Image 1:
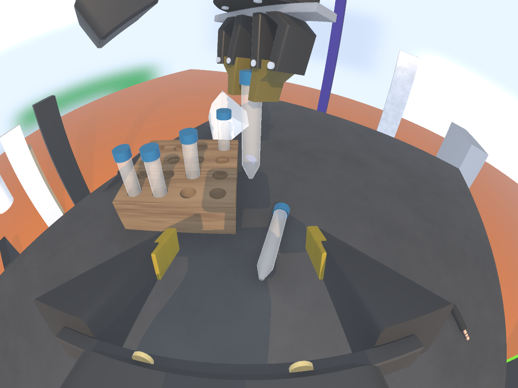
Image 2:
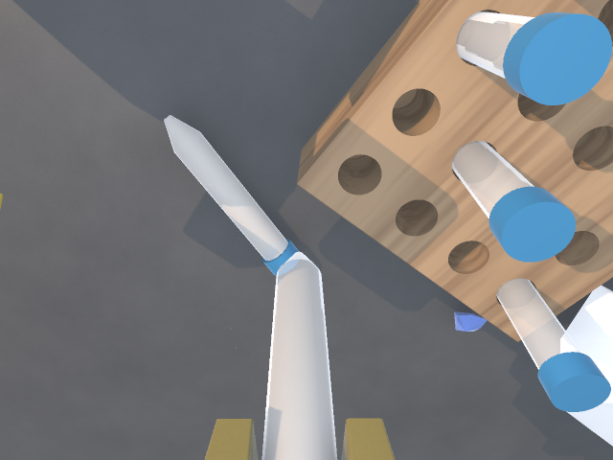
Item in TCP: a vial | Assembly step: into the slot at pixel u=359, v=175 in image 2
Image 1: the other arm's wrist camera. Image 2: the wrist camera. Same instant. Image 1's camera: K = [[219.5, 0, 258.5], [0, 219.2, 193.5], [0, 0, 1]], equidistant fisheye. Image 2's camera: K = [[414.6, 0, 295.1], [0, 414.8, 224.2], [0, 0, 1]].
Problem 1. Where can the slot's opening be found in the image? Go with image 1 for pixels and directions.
(217,193)
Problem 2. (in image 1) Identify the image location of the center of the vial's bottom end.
(250,177)
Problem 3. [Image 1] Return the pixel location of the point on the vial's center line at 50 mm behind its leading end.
(251,124)
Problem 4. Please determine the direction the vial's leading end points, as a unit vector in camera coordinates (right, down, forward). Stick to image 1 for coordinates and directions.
[-0.03, 0.77, 0.64]
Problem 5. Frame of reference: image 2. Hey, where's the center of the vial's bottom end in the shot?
(298,256)
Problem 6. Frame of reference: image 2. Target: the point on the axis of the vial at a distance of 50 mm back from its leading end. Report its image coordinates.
(299,363)
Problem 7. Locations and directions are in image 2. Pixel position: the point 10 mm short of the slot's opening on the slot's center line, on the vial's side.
(361,186)
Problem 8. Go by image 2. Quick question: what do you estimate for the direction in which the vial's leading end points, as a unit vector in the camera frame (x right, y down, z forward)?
[0.00, -0.47, 0.88]
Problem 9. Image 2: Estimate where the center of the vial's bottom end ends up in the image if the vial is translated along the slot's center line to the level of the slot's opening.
(301,225)
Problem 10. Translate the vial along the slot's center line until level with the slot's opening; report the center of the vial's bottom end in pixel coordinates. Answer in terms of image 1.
(249,196)
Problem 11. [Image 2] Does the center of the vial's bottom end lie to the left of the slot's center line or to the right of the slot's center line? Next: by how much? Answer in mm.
left, 23.0 mm
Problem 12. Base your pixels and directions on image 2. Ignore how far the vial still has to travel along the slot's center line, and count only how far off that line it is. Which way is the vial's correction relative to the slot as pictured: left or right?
Right
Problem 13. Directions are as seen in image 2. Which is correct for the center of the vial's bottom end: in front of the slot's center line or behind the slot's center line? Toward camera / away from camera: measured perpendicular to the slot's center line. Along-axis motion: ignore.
behind
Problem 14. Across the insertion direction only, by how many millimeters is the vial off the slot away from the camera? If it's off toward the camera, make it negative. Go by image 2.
+20.8 mm
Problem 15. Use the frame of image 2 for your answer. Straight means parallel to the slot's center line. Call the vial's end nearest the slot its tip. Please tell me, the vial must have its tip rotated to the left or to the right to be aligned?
To the right.
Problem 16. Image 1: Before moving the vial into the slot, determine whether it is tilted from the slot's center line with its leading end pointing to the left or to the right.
right
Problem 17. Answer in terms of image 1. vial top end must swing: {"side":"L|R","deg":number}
{"side":"R","deg":2.5}
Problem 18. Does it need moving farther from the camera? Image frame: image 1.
Yes.
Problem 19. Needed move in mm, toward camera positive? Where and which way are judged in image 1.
-5.1 mm
